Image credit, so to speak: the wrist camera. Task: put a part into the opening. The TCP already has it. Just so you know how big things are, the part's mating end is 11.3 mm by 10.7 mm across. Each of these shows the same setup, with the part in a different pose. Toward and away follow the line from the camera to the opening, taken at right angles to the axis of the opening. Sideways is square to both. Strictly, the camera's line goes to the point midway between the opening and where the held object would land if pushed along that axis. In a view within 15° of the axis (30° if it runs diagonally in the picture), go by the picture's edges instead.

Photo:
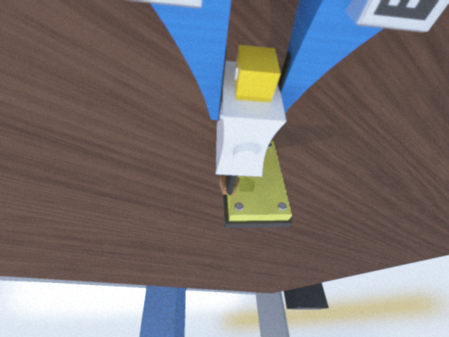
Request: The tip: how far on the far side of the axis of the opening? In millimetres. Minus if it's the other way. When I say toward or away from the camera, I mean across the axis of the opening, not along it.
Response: -11
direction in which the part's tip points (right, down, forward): [-0.10, 0.55, 0.83]

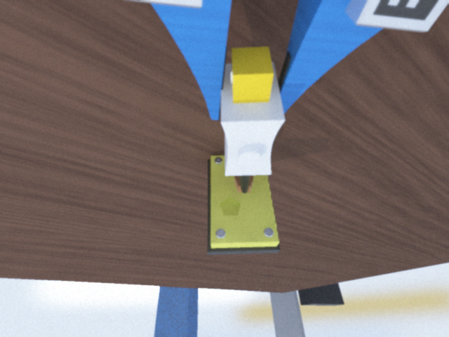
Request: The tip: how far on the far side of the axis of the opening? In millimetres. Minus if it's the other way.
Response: 12
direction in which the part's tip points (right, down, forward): [0.04, 0.53, 0.85]

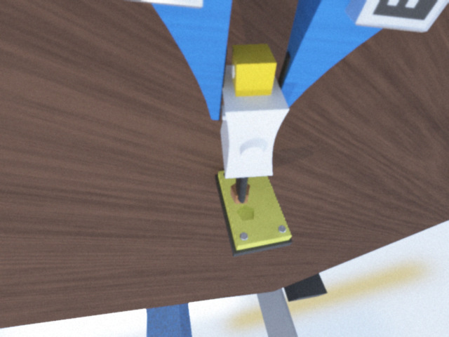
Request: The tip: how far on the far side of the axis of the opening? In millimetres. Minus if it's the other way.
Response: -7
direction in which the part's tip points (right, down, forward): [0.00, 0.64, 0.77]

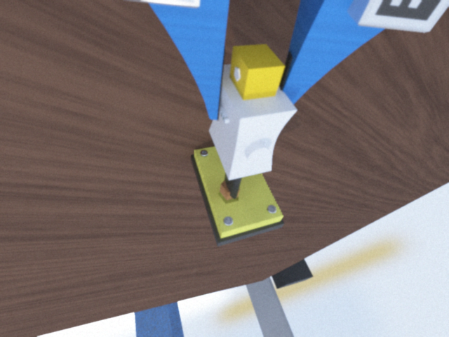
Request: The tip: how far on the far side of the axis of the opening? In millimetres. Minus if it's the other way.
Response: 0
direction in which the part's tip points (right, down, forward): [-0.09, 0.60, 0.79]

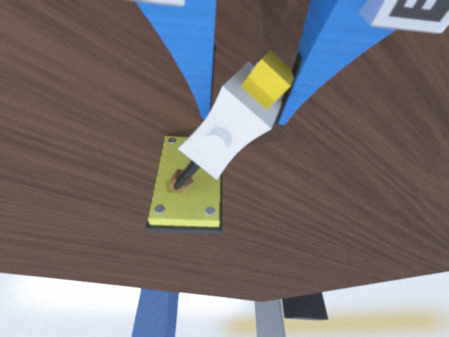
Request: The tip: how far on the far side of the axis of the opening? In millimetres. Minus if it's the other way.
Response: -4
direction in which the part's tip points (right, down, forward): [-0.54, 0.51, 0.67]

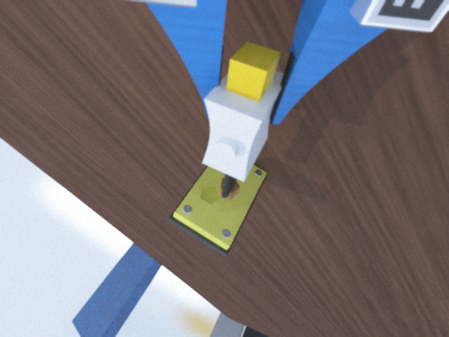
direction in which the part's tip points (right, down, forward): [-0.10, 0.60, 0.79]

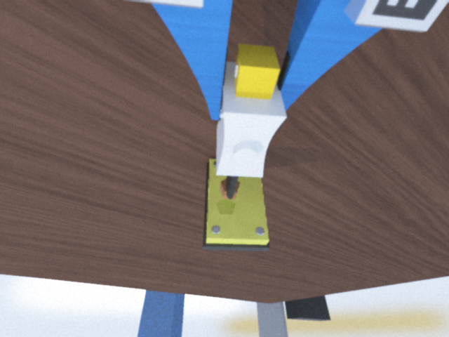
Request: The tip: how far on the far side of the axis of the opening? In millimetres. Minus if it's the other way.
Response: 0
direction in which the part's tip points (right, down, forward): [-0.10, 0.60, 0.79]

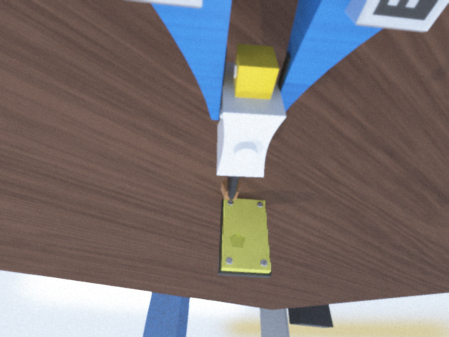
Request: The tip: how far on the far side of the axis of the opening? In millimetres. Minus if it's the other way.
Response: 1
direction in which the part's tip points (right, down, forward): [-0.08, 0.60, 0.79]
